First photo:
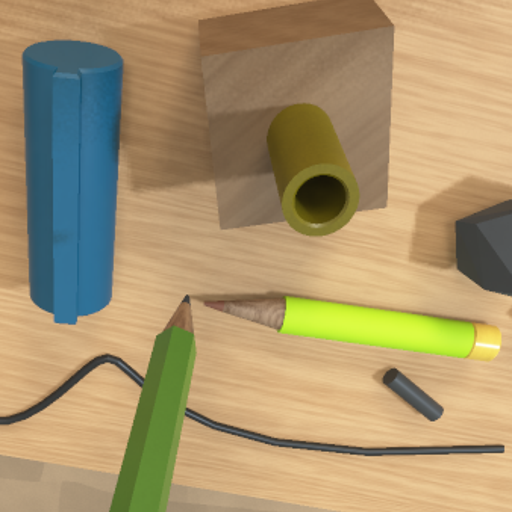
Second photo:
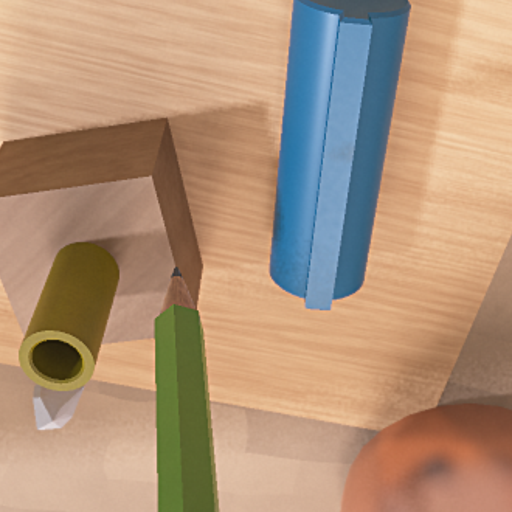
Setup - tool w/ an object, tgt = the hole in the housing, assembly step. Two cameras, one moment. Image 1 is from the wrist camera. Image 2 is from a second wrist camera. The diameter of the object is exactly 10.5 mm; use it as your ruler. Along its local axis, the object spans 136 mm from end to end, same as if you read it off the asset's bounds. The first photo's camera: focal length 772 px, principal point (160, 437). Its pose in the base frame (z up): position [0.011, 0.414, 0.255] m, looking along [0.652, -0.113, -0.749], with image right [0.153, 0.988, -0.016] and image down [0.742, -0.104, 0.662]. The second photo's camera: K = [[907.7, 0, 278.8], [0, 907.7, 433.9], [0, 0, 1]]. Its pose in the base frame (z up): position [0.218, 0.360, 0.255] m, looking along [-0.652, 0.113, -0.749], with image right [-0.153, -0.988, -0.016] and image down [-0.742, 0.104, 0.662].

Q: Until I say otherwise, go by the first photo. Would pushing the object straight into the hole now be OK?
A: No. Swing the object's back end 7.2° right, pivoting on its leading end. Move the object 36 mm right and 19 mm closer to the camera. Then slide it straight in.
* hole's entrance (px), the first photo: (320, 201)
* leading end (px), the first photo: (187, 296)
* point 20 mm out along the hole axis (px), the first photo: (333, 240)
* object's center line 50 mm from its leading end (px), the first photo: (159, 417)
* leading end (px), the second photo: (176, 269)
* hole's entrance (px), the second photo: (56, 361)
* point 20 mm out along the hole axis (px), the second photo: (38, 414)
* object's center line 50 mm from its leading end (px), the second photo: (183, 412)
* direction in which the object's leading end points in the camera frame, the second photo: [-0.11, -0.66, 0.74]
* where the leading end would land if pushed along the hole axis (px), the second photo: (176, 268)
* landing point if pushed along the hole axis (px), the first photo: (187, 296)
